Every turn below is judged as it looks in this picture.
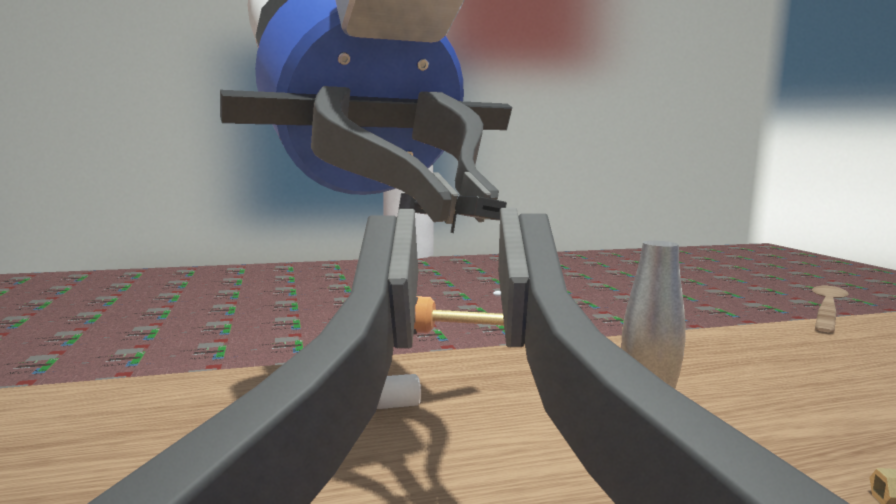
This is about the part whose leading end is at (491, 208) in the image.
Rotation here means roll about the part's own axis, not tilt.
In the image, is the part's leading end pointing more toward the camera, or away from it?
Toward

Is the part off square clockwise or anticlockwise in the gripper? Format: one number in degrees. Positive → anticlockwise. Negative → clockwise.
-11.2
